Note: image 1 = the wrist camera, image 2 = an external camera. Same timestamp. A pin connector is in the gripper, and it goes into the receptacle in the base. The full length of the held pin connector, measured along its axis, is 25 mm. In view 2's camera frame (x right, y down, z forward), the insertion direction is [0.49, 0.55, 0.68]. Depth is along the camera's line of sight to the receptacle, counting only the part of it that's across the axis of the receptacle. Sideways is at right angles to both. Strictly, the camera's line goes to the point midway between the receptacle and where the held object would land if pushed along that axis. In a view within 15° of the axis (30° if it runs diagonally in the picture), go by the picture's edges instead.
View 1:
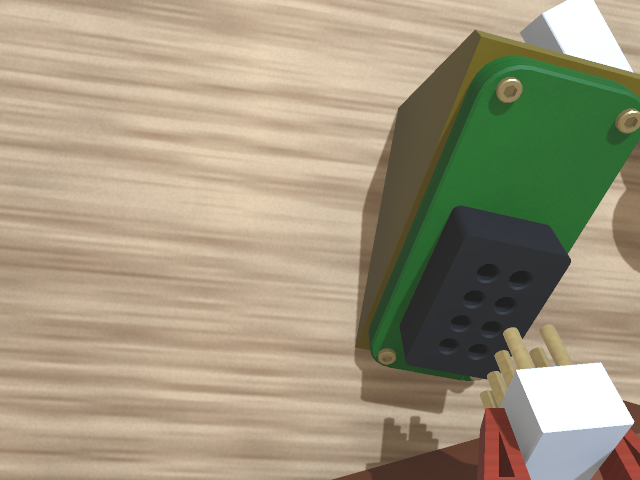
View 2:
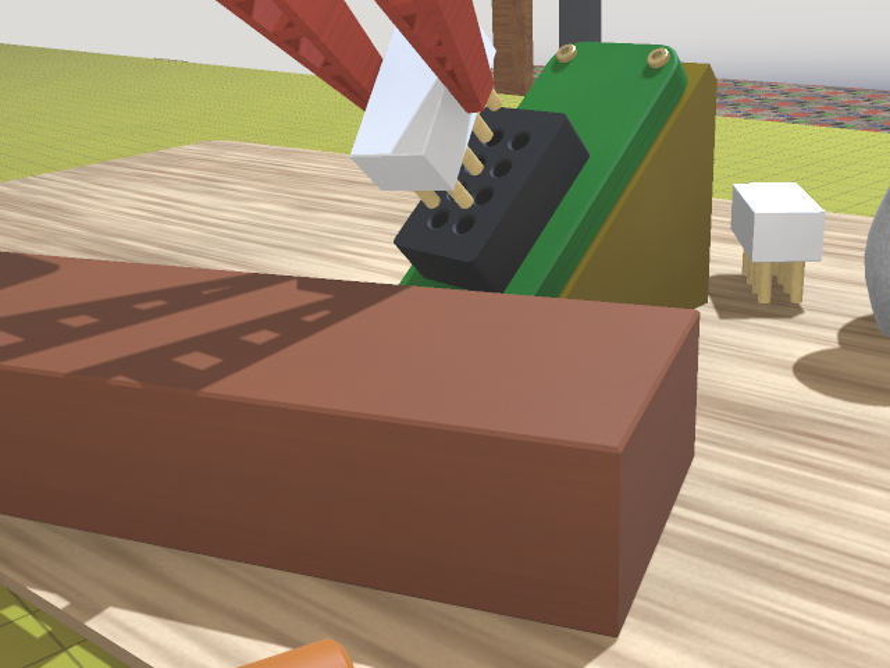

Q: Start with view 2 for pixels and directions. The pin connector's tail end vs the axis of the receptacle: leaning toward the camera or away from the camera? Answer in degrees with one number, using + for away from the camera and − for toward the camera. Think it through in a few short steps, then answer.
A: Leading end at (464, 153)
20 mm back along its center line: (420, 97)
If it were straight, that would be at (416, 86)
The difference has a component of 9.7 px toward the camera
At about 2.71 px/mm, that's 9.7 / 2.71 = 3.6 mm
Its tail end leans asin(3.6 / 20) = 10° that way, so its leading end points away from the camera
So: -10

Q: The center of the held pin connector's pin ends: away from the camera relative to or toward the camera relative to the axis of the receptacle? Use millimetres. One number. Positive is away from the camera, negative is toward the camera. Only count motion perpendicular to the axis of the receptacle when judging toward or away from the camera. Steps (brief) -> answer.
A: View 2: leading end at (464, 153), receptacle at (479, 179)
View 1: leading end at (514, 363), receptacle at (482, 314)
Let g be the gap along the axis, d the offset away from view 2's camera, and s the offset to the right in view 2
s ≈ 0.9 mm
In view 2 it looks 6.3 mm out along the axis: 0.8 g + 0.61 d = 6.3
In view 1 it looks 12.4 mm out along the axis: 0.7 g - 0.66 d - 0.26 s = 12.4
Solving: g = 12.4 mm, d = -6.0 mm
So: -6.0

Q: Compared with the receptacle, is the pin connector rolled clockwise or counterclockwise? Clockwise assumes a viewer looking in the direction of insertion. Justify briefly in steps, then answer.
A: Across its leading end, its midline runs from (448, 207) to (480, 100)
Matched to the receptacle, that would run from (435, 205) to (493, 101)
So it's rolled about 14° counterclockwise
So: counterclockwise
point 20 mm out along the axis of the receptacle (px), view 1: (505, 378)
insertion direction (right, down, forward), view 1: [0.00, -0.57, 0.82]
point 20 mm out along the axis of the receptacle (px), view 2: (434, 118)
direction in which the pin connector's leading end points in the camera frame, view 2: [0.44, 0.41, 0.79]
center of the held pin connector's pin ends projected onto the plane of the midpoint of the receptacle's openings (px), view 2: (491, 190)
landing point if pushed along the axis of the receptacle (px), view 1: (500, 325)

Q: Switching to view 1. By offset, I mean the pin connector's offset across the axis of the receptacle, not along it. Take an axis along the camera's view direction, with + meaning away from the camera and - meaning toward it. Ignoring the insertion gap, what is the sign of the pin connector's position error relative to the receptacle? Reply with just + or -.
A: +
